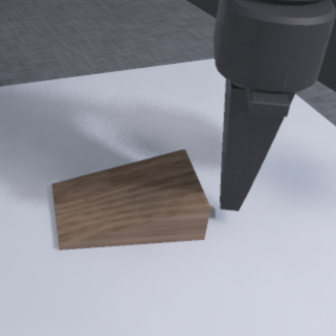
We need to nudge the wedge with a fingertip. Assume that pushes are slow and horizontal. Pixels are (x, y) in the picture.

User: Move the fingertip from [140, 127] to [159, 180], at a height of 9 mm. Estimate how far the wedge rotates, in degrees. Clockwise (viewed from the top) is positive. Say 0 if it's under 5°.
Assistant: 16

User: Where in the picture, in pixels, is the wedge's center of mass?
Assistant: [143, 200]
